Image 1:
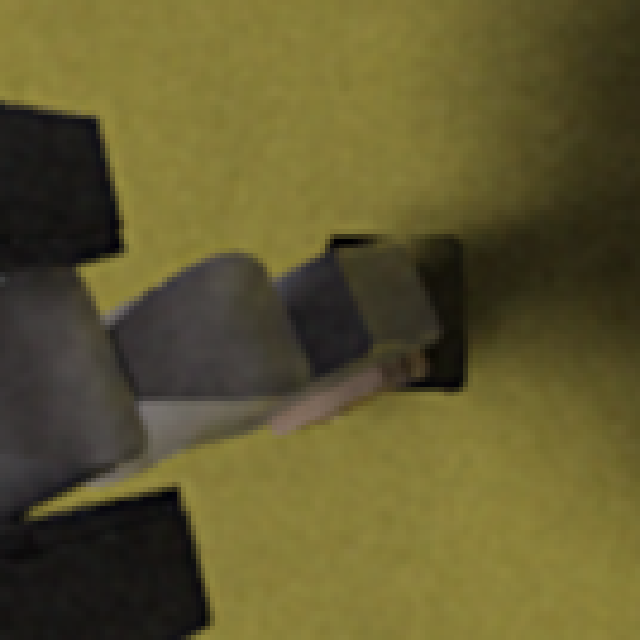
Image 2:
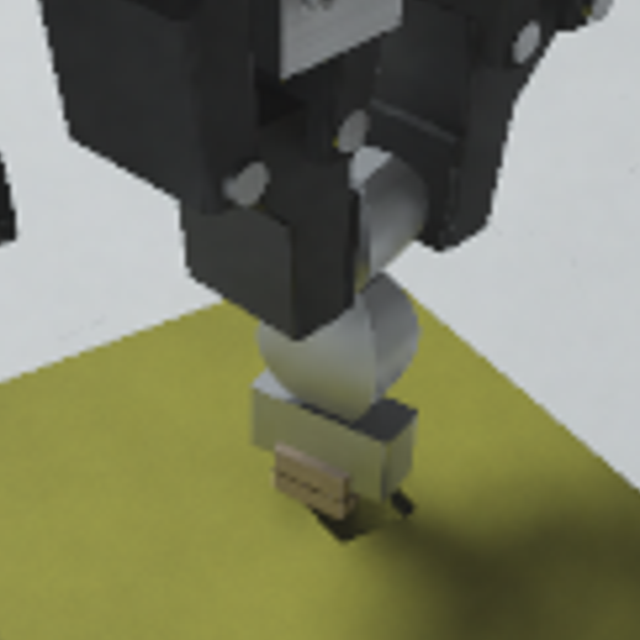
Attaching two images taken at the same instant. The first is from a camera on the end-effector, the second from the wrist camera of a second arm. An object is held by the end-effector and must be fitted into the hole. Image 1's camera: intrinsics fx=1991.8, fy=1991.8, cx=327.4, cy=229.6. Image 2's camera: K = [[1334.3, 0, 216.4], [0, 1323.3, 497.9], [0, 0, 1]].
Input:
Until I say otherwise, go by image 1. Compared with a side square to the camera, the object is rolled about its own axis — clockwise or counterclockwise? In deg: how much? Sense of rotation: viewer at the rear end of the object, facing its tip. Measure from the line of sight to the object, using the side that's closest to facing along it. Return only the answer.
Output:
counterclockwise, 14°

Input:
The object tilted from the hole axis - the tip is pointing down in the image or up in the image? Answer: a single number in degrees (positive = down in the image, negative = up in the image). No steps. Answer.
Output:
+1

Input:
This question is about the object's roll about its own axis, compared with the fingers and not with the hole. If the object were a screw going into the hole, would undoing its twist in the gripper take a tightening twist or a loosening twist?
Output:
It would take a tightening twist of 11 degrees.

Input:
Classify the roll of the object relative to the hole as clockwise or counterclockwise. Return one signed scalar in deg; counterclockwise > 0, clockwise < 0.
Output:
+25

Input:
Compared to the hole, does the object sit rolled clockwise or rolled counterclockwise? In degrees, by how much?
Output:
counterclockwise, 25°

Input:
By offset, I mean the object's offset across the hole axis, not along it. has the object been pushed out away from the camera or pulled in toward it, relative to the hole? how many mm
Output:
pushed out away from the camera, 4 mm

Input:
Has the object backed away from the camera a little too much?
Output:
Yes

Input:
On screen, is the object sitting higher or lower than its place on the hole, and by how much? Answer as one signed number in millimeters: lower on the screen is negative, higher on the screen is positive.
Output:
-1 mm

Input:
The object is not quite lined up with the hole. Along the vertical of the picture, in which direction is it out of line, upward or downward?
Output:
Downward
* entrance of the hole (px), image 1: (395, 312)
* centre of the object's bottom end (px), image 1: (351, 334)
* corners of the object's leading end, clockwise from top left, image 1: (277, 301), (376, 248), (428, 369), (327, 419)
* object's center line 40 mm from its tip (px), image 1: (69, 390)
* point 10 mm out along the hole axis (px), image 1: (337, 325)
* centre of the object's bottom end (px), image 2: (328, 482)
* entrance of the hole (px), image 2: (353, 498)
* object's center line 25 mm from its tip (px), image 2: (337, 352)
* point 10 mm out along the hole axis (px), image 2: (356, 450)
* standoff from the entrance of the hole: 1 mm
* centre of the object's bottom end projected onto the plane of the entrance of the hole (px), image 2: (328, 487)
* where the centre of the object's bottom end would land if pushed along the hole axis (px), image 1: (357, 333)
